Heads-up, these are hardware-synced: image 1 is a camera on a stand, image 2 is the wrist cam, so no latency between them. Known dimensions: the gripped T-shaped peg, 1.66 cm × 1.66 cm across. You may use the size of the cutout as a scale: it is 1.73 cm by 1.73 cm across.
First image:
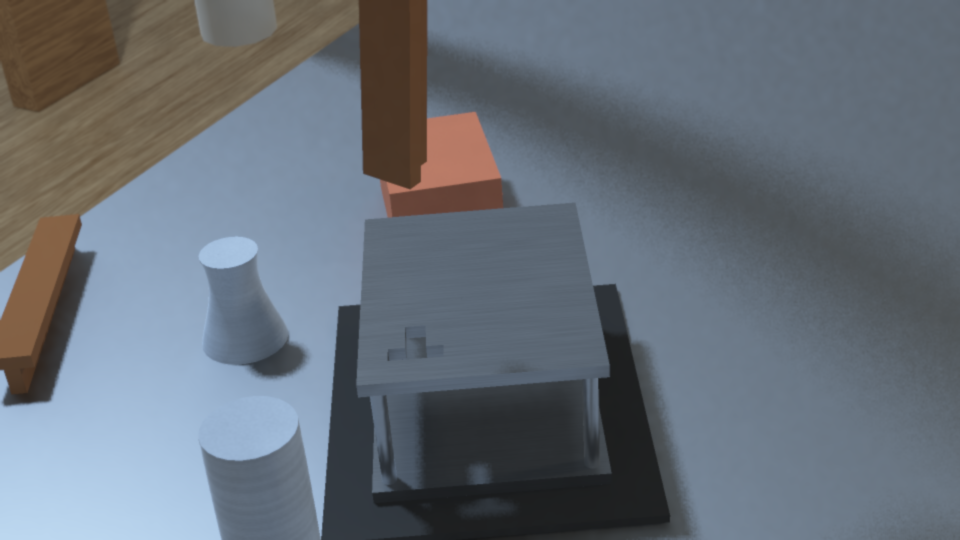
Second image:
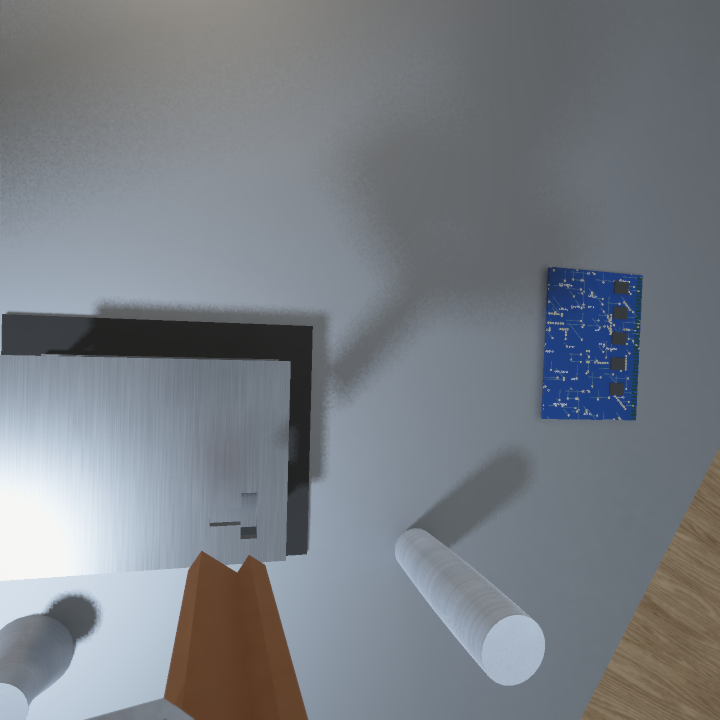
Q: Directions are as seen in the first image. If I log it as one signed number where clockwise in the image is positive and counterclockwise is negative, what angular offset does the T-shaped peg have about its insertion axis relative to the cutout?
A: 34°

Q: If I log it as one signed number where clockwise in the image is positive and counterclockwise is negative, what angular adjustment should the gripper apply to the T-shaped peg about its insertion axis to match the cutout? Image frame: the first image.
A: -34°

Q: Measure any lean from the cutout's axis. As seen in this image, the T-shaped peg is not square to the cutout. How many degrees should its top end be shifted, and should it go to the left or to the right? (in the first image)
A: 5 degrees, to the left

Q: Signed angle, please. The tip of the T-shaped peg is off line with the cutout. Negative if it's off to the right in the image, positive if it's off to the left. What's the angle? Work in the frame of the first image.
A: 5°

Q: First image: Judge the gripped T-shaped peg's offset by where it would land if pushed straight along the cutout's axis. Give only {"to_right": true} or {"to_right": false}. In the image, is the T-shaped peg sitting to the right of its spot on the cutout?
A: {"to_right": true}

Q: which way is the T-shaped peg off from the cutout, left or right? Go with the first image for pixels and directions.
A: right

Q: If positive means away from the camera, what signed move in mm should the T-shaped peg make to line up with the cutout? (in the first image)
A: -4.6 mm

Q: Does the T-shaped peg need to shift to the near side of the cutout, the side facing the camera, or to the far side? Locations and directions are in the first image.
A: near
